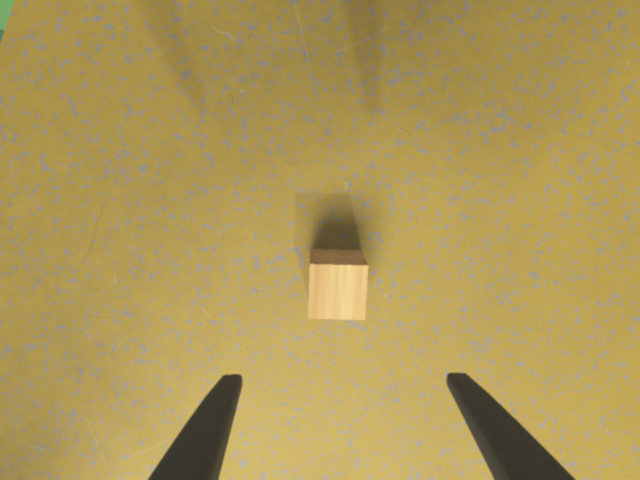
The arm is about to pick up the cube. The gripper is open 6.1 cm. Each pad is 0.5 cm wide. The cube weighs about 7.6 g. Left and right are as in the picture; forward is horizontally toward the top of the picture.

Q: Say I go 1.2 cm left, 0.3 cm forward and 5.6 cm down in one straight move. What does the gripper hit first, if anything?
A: Nothing
